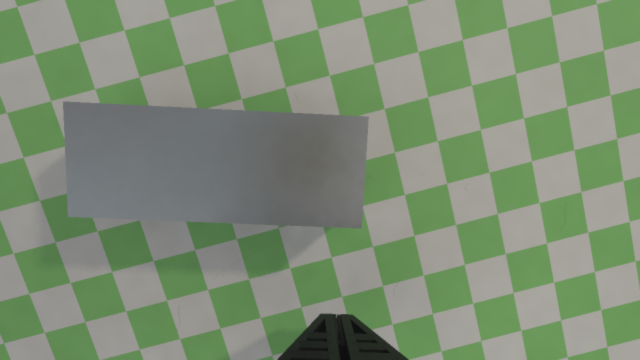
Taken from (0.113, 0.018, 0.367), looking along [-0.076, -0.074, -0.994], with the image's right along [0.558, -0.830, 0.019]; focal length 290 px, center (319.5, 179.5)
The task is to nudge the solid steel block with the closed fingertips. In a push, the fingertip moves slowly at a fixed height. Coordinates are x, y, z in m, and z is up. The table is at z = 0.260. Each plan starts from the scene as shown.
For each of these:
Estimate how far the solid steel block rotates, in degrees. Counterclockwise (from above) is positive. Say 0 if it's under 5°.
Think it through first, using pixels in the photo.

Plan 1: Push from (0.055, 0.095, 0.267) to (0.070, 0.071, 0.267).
Center of mass: (229, 164)
Path: (32, 163) to (118, 167)
Looking along the push, its line passes 0.003 m right of the center of mass.
That leaves almost no lever to turn it.
Answer: 0

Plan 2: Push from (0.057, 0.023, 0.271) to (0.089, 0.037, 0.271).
Center of mass: (229, 164)
Path: (214, 277) to (228, 177)
The line of the push goes through the center of mass.
That leaves almost no lever to turn it.
Answer: 0

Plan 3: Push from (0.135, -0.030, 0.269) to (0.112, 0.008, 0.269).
Center of mass: (229, 164)
Path: (468, 174) to (338, 168)
The line of the push goes through the center of mass.
That leaves almost no lever to turn it.
Answer: 0

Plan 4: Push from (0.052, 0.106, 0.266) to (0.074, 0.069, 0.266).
Center of mass: (229, 164)
Path: (4, 153) to (130, 159)
The line of the push goes through the center of mass.
That leaves almost no lever to turn it.
Answer: 0

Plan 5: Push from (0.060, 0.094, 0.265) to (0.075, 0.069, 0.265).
Center of mass: (229, 164)
Path: (46, 153) to (131, 157)
Looking along the push, its line passes 0.001 m left of the center of mass.
That leaves almost no lever to turn it.
Answer: 0
